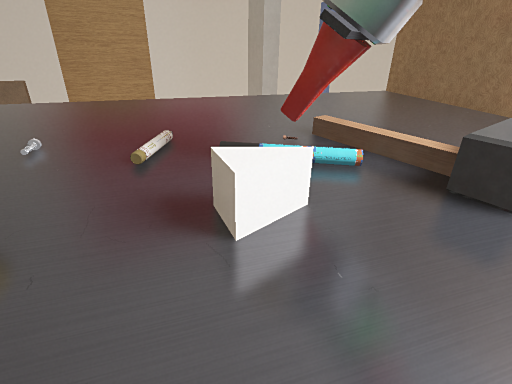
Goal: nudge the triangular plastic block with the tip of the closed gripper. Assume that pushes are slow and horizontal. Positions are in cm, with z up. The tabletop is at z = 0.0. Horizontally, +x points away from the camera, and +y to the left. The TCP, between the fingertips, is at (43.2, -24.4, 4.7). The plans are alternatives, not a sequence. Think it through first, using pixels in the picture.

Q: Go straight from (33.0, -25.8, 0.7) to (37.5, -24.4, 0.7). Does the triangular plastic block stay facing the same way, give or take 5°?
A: Center of mass: (254, 186)
Path: (319, 207) to (290, 180)
Looking along the push, its line passes 4.2 cm right of the center of mass.
Pushing on the right turns it counterclockwise.
Answer: No

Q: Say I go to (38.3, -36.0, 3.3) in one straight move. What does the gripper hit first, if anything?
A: Path of the gripper's tip: (288, 115) to (437, 149)
Height above the table: 4.7 cm to 3.3 cm
After 12.1 cm, a finger hits the mallet at (463, 137).
Answer: The mallet

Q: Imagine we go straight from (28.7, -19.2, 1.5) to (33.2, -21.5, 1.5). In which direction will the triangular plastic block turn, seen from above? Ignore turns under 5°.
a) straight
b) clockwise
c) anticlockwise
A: Center of mass: (254, 186)
Path: (213, 232) to (256, 195)
Looking along the push, its line passes 0.1 cm right of the center of mass.
The fingertip meets that side 39° from head-on, so it slides along it, and the force ends up right of the center of mass.
That turns it counterclockwise.
Answer: c

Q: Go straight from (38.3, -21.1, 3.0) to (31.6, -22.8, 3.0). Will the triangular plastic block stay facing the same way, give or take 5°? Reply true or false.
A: Center of mass: (254, 186)
Path: (251, 149) to (278, 186)
Looking along the push, its line passes 1.1 cm left of the center of mass.
Pushing on the left turns it clockwise.
Answer: false

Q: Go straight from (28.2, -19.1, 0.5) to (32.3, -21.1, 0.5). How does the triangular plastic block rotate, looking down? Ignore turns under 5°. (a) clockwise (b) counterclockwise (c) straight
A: Center of mass: (254, 186)
Path: (211, 252) to (249, 213)
Looking along the push, its line passes 0.1 cm right of the center of mass.
The fingertip meets that side 39° from head-on, so it slides along it, and the force ends up right of the center of mass.
That turns it counterclockwise.
Answer: b
